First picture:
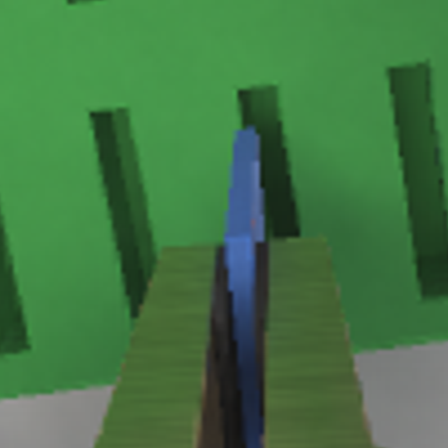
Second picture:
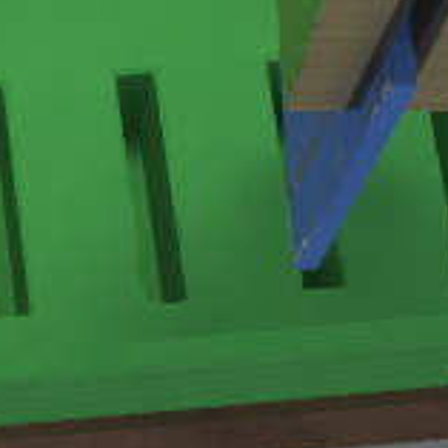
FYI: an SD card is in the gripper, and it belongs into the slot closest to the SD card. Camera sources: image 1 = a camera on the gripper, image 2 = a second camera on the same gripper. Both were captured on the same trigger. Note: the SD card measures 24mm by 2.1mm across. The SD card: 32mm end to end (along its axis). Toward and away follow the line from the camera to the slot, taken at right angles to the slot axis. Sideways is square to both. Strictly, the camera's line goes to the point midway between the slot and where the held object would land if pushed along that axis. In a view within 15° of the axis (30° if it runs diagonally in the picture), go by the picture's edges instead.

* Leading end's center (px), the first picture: (255, 239)
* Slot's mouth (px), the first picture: (275, 205)
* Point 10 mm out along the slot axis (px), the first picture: (272, 239)
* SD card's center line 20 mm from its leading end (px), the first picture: (251, 315)
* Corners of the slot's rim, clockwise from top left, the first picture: (236, 91), (275, 85), (313, 315), (276, 320)
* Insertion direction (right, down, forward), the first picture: [0.05, -0.29, 0.95]
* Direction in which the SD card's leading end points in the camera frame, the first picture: [0.02, -0.28, 0.96]
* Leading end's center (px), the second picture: (296, 159)
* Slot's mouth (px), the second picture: (305, 170)
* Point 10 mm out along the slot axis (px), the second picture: (327, 118)
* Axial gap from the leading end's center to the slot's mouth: 5.3 mm
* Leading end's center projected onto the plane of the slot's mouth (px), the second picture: (285, 185)
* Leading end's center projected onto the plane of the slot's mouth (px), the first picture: (257, 222)
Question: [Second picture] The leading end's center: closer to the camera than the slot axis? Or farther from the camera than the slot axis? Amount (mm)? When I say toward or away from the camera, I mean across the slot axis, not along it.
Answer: 2.4 mm closer
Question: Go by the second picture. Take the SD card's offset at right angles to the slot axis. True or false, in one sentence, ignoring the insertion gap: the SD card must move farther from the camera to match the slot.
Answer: True, it must move farther from the camera.
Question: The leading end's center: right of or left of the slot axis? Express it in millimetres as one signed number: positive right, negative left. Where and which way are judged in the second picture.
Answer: -1.2
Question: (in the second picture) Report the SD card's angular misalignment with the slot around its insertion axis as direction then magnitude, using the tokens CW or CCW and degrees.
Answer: CW 5
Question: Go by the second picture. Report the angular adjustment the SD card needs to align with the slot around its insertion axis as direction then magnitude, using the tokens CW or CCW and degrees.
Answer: CCW 5
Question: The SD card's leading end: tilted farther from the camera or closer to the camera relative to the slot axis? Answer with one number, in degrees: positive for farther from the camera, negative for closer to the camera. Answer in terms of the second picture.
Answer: -1
